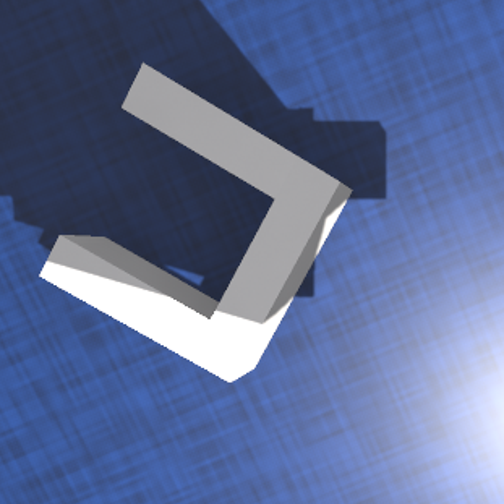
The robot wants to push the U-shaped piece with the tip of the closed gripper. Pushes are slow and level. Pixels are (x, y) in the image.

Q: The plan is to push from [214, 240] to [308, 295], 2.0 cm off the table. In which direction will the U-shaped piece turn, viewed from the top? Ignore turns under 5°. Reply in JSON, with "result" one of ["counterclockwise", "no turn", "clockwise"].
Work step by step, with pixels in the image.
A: In the image, it goes mostly right.
The center of mass is at [221, 240].
The push's line passes through the center of mass.
Pushing right, through the center of mass, slides it with almost no turn.
Answer: {"result": "no turn"}
